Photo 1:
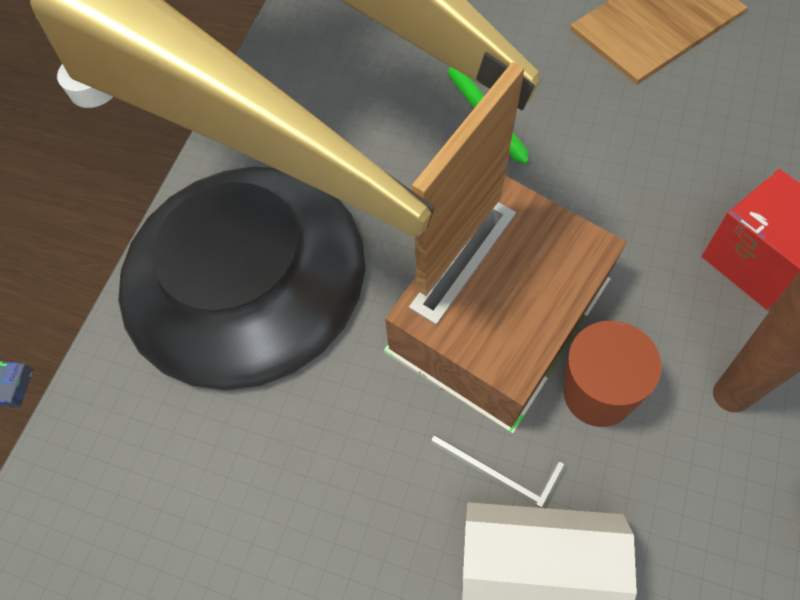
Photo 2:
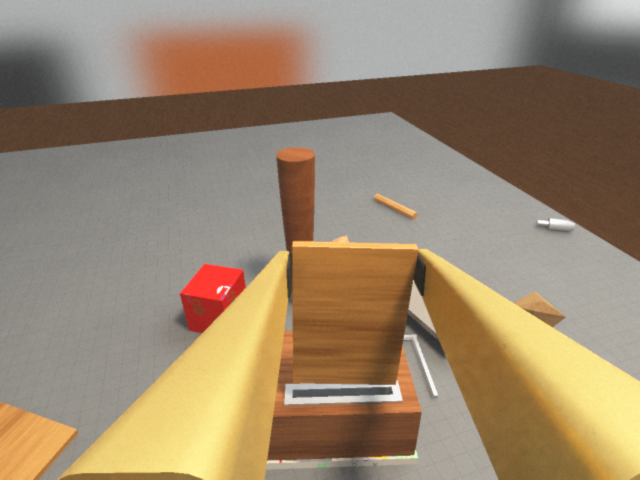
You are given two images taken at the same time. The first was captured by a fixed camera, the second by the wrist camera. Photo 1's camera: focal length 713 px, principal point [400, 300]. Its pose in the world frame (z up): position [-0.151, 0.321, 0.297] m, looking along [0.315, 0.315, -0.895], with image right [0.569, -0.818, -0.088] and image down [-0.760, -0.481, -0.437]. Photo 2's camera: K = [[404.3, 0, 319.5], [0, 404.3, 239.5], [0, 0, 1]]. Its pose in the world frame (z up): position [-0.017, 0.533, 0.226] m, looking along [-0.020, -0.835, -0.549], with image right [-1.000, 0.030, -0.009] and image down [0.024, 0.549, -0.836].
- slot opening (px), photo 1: [464, 258]
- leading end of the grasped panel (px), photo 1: [459, 243]
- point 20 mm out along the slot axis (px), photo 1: [466, 234]
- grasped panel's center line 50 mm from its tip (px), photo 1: [465, 177]
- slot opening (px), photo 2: [342, 392]
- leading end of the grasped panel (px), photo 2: [344, 381]
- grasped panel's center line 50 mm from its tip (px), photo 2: [350, 302]
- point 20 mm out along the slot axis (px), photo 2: [343, 364]
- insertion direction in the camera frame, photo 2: [0.01, 0.87, 0.49]
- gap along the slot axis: 10.7 mm
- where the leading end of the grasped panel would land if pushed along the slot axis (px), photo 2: [343, 395]
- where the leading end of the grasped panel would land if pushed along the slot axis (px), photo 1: [458, 256]
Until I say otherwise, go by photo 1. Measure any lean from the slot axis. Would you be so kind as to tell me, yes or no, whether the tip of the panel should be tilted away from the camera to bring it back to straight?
No
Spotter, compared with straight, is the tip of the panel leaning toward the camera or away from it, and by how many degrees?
Away from the camera, 2°
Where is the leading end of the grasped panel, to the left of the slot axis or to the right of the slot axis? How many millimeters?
left, 2.3 mm
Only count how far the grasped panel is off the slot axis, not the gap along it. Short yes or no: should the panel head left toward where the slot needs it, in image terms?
No
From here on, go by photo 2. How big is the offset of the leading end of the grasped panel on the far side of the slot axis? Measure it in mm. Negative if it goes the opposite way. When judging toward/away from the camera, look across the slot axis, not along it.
-2.2
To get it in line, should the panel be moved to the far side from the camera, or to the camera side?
To the far side from the camera, 2.2 mm.
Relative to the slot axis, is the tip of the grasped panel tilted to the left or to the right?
left
